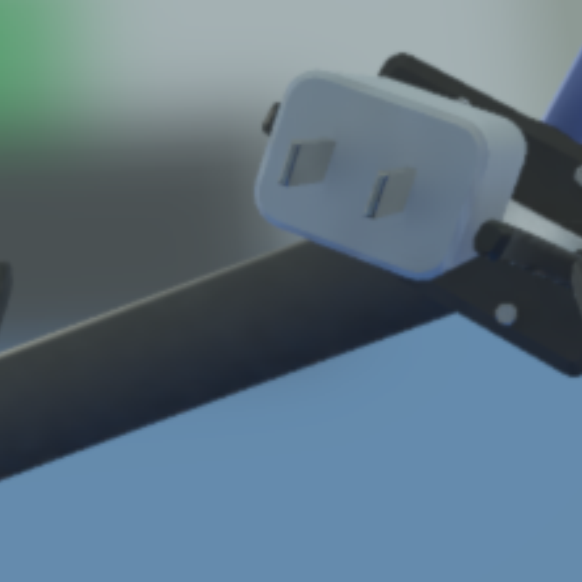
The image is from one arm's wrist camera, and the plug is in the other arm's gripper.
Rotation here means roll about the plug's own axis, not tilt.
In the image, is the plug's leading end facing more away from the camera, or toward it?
Toward
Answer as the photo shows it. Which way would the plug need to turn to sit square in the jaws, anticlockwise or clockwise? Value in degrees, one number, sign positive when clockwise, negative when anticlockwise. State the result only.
9
